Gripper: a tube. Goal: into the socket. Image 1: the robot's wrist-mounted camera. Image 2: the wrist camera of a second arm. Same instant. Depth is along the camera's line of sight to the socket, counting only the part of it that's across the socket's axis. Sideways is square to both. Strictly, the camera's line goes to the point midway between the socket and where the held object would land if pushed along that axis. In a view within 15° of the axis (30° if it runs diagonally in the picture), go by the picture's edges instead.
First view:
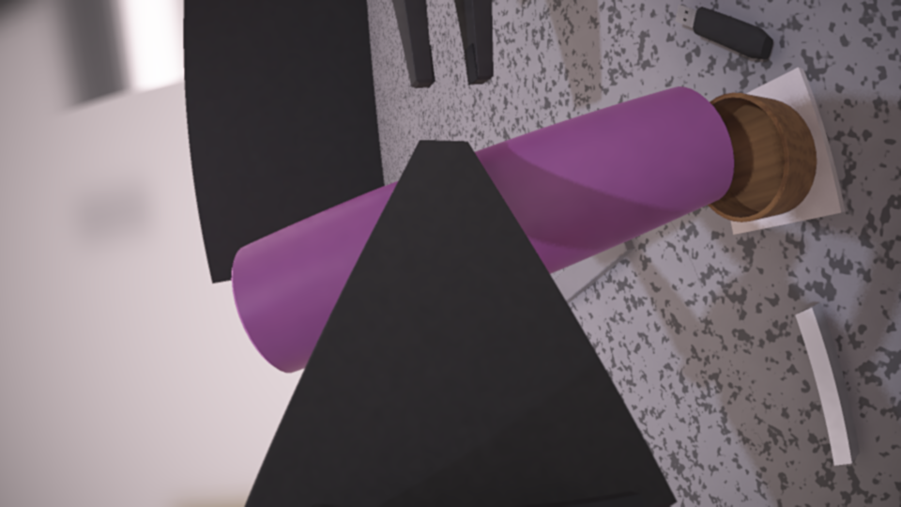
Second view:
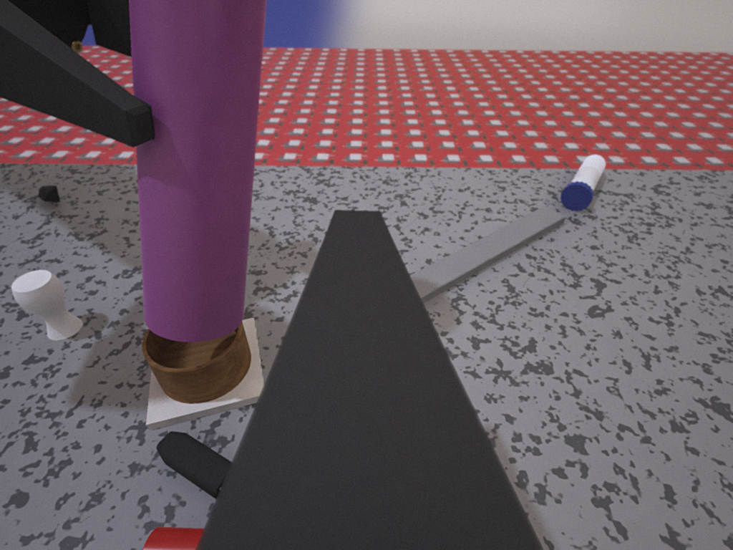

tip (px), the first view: (691, 145)
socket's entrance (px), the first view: (734, 157)
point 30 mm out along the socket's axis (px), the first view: (679, 159)
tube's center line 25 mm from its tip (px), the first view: (631, 167)
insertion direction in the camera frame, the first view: [0.95, -0.16, 0.27]
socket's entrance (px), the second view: (193, 332)
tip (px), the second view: (196, 314)
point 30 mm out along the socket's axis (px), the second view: (174, 283)
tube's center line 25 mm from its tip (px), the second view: (196, 262)
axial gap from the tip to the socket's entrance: 16 mm
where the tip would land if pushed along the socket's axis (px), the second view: (205, 339)
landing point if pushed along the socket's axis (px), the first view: (718, 145)
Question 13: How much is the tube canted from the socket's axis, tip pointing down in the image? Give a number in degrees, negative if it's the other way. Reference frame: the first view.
-15
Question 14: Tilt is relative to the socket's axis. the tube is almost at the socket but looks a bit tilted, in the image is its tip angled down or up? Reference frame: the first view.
its tip is angled up.
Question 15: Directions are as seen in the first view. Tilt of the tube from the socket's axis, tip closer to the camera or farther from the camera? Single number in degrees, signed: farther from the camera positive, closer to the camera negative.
-11
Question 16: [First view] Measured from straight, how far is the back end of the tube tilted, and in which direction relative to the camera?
11°, away from the camera
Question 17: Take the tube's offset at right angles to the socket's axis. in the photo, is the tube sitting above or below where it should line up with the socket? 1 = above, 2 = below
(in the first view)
1
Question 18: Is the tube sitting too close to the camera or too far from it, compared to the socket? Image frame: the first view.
Too far
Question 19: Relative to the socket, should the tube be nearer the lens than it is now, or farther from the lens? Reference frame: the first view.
Nearer
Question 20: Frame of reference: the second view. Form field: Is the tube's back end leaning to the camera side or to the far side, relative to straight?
The back end leans 7° to the far side.
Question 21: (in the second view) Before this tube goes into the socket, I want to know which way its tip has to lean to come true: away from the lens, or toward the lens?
Away from the lens
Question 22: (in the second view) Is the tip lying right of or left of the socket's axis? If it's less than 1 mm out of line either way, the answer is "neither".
right
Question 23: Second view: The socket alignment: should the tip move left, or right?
left
